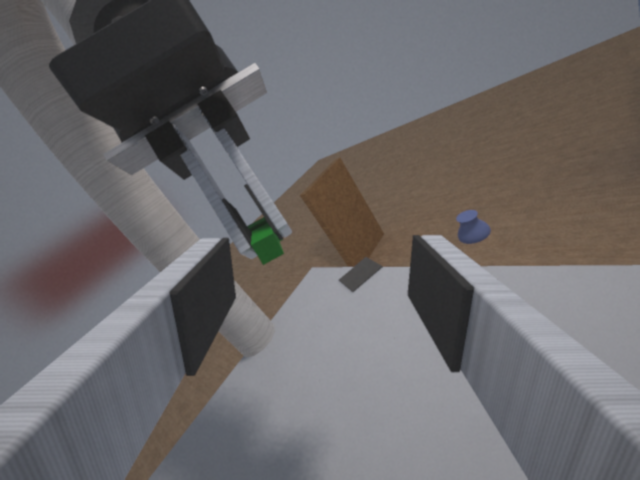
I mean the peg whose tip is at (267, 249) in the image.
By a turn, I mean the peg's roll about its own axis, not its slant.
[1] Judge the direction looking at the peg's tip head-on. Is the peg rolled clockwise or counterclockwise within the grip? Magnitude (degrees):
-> clockwise, 5°

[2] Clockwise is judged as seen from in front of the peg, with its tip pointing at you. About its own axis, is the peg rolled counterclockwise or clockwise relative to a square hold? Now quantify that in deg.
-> clockwise, 5°
